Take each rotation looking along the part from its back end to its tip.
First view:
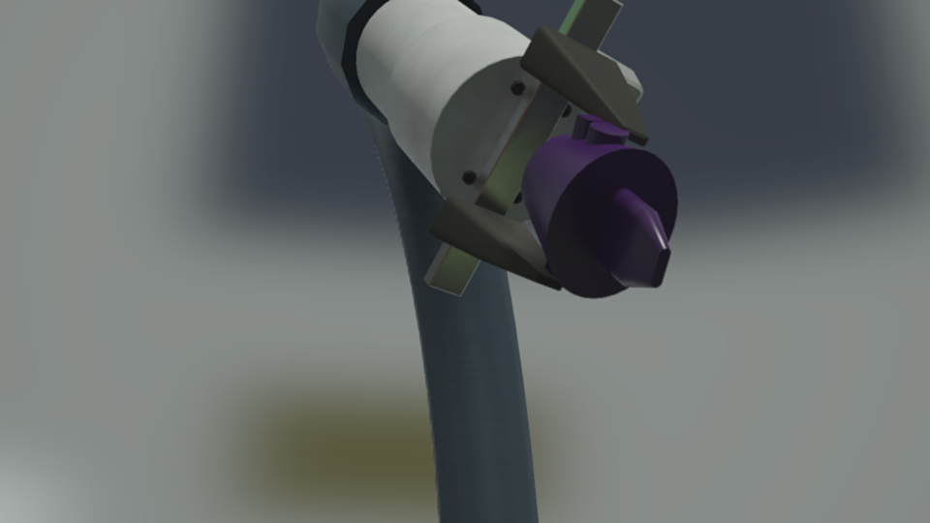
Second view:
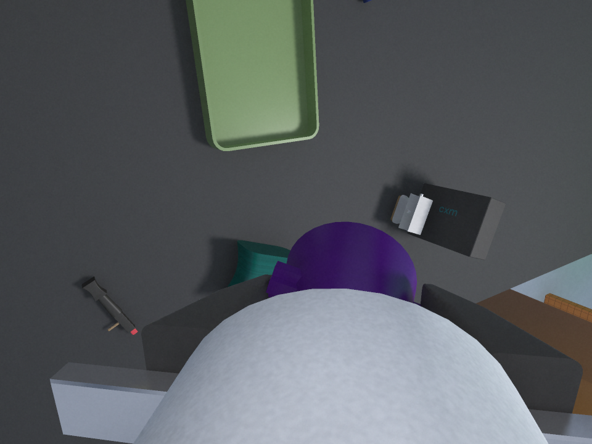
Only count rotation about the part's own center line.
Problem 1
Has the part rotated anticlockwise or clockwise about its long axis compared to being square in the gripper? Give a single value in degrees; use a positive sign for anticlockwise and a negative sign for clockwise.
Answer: -18
